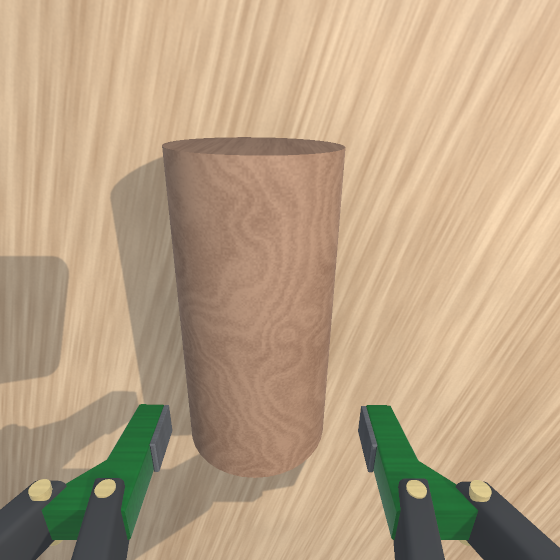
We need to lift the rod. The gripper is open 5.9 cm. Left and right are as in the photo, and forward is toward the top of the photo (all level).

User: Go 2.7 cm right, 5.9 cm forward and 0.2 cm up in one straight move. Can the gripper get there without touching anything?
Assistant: No.
